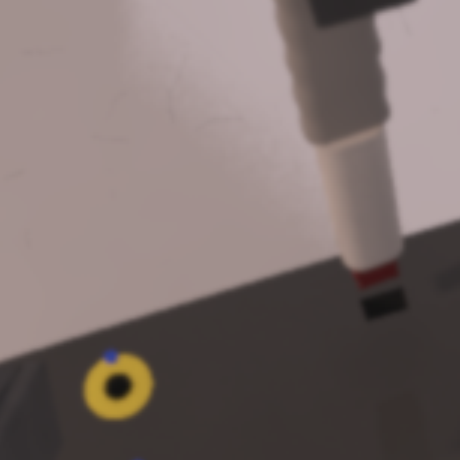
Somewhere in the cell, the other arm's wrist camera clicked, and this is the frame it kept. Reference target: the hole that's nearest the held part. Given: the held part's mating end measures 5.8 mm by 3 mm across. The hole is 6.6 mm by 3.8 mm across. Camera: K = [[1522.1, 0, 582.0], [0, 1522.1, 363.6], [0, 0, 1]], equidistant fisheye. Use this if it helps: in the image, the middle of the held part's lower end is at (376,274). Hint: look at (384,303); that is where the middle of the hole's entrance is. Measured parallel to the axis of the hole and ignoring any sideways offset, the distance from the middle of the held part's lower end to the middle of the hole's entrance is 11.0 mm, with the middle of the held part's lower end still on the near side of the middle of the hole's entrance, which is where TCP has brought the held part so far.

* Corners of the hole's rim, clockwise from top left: (359,299), (402,286), (410,308), (366,321)
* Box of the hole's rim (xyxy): [359, 286, 410, 321]
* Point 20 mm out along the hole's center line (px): (370,233)
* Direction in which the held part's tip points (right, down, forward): [-0.02, 0.43, 0.90]
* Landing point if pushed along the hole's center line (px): (383,311)
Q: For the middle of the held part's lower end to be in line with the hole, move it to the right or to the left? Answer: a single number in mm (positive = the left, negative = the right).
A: -0.4
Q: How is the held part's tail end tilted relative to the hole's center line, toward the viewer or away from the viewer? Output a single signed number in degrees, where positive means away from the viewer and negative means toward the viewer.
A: 0
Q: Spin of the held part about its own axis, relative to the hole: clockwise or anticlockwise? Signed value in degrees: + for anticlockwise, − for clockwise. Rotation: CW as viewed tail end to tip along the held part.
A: 4
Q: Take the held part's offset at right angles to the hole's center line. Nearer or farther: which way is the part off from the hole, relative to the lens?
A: Nearer
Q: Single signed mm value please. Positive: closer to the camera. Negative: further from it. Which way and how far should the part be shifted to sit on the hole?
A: -1.2
